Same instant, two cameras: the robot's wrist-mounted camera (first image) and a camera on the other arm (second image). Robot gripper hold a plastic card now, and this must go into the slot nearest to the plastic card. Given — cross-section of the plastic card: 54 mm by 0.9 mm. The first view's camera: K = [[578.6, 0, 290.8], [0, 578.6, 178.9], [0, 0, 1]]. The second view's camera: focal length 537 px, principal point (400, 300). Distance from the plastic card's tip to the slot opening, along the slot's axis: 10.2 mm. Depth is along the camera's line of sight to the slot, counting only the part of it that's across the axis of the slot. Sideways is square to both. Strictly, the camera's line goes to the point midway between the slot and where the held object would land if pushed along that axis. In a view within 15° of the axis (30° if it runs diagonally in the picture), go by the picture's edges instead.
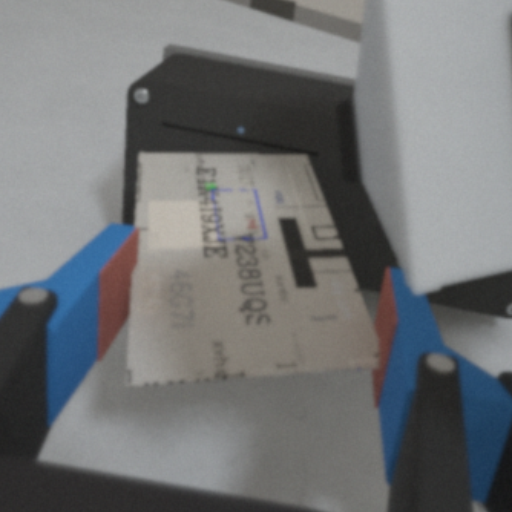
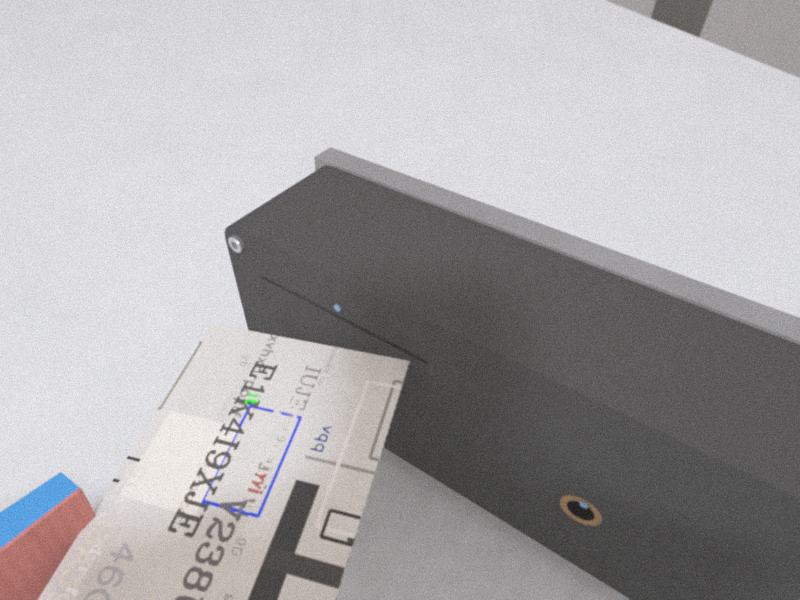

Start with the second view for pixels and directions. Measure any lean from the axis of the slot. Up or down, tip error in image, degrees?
Up 19°
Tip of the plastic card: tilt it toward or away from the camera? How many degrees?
Toward, 5°
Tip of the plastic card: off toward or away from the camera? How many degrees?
Away, 5°
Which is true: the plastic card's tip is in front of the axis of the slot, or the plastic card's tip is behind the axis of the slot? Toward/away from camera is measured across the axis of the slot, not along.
Behind
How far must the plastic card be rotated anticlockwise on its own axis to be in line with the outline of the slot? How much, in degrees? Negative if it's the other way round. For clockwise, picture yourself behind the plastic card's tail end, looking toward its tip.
-2
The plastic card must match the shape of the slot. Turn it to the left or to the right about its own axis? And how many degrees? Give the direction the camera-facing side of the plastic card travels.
Right, 2°
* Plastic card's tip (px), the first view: (225, 154)
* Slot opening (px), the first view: (239, 139)
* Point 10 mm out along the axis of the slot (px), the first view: (233, 150)
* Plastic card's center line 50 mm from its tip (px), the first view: (243, 258)
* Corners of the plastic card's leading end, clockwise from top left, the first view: (143, 152), (302, 154), (302, 157), (143, 155)
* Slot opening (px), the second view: (338, 316)
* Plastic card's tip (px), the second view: (306, 341)
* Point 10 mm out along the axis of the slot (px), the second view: (313, 340)
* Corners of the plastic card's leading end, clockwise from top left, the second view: (215, 323), (403, 359), (404, 361), (216, 325)
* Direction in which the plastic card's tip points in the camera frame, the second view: [0.26, -0.74, 0.62]
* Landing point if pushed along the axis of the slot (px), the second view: (331, 318)
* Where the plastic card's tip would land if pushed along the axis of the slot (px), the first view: (232, 143)
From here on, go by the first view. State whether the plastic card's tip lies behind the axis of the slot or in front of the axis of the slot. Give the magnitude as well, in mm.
Behind, 2.8 mm
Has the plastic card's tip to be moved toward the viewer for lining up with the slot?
Yes
